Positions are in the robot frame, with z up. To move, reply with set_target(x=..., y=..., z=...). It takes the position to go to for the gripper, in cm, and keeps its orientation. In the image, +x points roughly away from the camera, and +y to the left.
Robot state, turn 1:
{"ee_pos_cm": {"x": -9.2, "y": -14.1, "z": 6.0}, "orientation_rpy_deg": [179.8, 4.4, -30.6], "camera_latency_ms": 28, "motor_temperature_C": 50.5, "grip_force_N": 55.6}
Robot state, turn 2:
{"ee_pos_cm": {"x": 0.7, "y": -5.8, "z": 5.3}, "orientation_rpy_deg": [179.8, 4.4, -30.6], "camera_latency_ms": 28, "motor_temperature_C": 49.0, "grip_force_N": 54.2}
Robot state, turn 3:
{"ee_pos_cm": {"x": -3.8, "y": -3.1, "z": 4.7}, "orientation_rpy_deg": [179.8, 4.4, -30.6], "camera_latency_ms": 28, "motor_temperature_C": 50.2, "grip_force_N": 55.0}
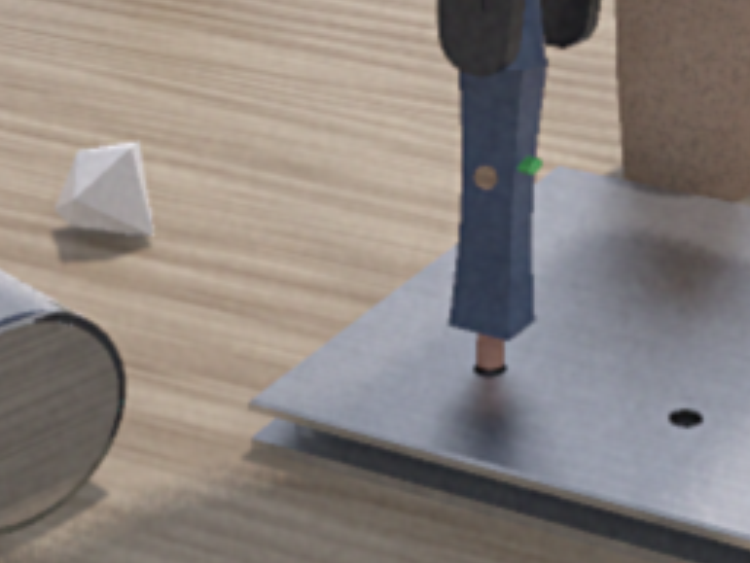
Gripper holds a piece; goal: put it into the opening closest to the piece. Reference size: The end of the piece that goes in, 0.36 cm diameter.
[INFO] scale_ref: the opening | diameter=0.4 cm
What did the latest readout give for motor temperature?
50.2 C
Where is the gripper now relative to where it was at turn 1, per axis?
{"x": 5.4, "y": 11.0, "z": -1.3}
